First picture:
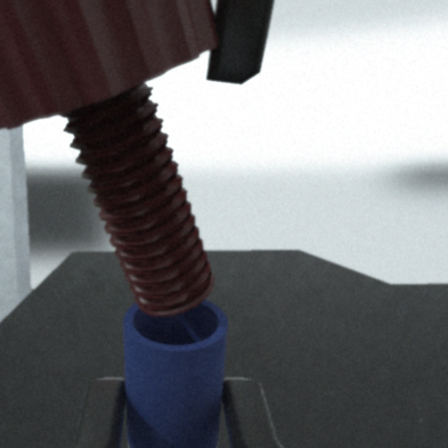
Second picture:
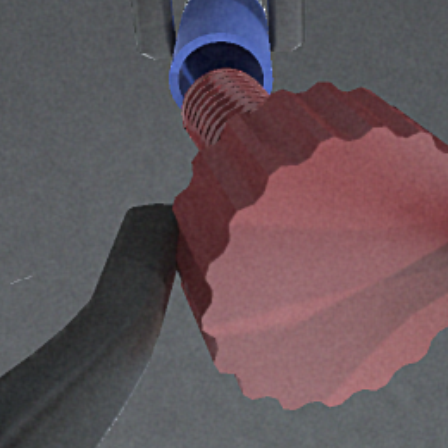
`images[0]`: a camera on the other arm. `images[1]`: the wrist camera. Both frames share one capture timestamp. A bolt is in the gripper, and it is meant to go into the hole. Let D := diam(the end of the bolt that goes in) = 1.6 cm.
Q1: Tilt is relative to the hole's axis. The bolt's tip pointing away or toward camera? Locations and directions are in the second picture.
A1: away
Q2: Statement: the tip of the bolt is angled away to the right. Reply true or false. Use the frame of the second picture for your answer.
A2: false
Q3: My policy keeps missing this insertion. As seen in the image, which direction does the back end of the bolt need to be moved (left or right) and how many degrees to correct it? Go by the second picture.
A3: Left, 18 degrees
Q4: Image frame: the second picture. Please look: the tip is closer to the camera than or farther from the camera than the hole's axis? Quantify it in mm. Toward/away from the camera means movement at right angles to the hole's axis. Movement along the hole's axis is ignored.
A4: 3.4 mm farther
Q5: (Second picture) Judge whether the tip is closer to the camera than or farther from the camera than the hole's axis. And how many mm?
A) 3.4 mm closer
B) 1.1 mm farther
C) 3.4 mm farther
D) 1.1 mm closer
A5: C
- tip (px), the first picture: [176, 292]
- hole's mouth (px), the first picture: [175, 319]
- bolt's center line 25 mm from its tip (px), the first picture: [131, 172]
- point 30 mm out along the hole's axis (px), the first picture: [179, 162]
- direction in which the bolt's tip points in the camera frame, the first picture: [0.31, 0.83, 0.47]
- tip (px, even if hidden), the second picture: [221, 106]
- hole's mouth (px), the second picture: [221, 80]
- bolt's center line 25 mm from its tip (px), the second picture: [268, 164]
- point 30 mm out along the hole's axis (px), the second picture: [216, 164]
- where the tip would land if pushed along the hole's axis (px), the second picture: [221, 96]
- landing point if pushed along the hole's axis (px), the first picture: [175, 310]
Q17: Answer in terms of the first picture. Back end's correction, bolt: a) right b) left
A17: a
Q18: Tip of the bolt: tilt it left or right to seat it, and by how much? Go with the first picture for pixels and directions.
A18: Left by 18°
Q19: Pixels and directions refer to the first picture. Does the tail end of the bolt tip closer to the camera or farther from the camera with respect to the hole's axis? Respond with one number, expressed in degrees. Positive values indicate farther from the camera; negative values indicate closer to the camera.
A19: -4
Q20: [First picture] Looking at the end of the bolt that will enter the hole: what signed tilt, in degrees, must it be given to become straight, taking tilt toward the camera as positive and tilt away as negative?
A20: 4°
